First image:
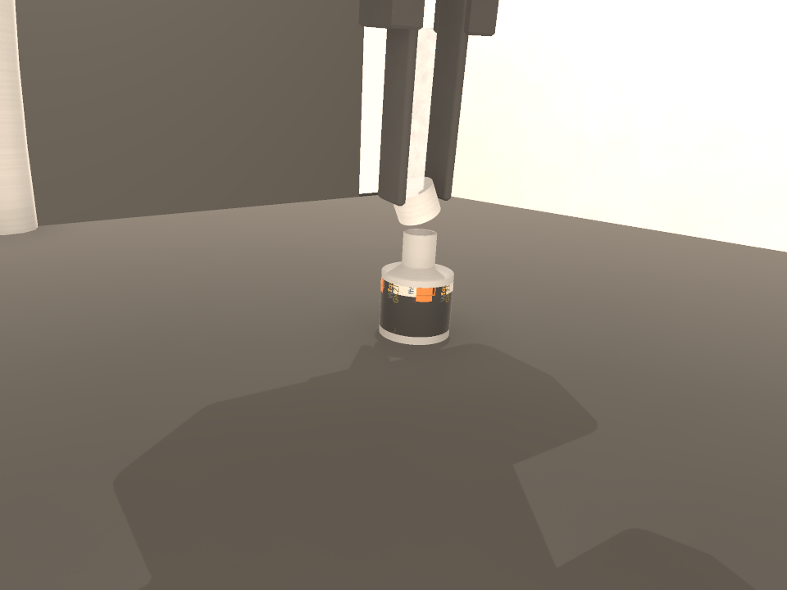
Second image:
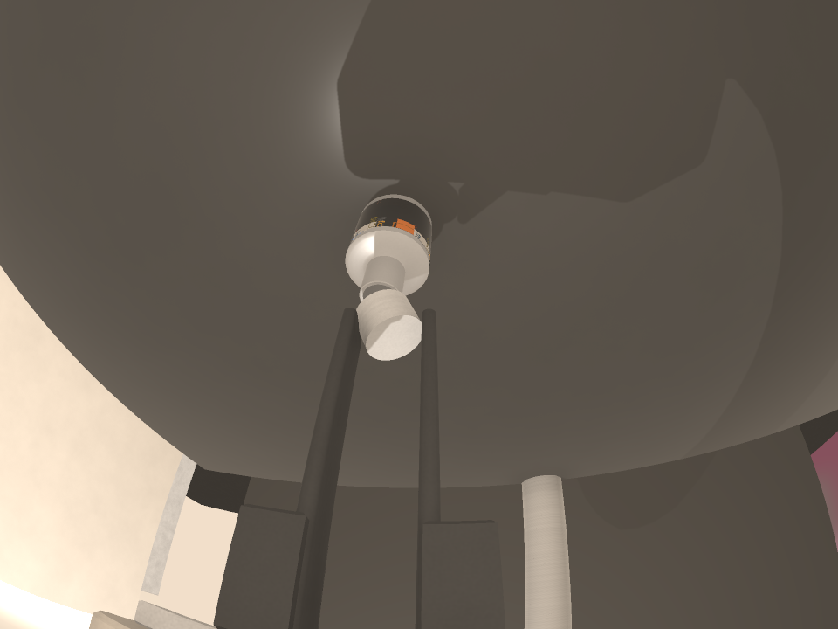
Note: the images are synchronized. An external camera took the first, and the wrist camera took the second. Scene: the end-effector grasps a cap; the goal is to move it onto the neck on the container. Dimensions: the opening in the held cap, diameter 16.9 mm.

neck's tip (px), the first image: (420, 232)
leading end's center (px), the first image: (419, 214)
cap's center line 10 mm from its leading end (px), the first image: (413, 195)
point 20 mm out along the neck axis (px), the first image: (423, 190)
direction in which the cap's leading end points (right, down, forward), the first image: [0.30, 0.78, 0.54]
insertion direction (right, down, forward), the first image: [-0.05, 0.95, 0.31]
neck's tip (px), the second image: (380, 297)
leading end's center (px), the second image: (382, 311)
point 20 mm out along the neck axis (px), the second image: (371, 337)
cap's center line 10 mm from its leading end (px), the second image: (391, 330)
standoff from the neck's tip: 9 mm
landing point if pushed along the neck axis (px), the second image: (385, 295)
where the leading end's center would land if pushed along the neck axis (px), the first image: (418, 232)
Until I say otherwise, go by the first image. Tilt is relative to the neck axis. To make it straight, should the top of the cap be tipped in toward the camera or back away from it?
It should be tipped 18 degrees back away from the camera.
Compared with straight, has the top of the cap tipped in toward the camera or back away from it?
It has tipped 18 degrees in toward the camera.
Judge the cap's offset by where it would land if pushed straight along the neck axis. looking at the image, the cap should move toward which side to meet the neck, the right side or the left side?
the right side
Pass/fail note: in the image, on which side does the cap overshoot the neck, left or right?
Left
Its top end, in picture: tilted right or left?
left
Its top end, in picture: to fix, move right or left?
right
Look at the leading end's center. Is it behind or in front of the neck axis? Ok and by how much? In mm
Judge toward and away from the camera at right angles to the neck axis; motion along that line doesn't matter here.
2 mm in front
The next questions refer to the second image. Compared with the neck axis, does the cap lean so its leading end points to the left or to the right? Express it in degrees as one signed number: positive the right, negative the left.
-25
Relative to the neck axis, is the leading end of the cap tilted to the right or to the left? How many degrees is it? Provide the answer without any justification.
25 degrees left
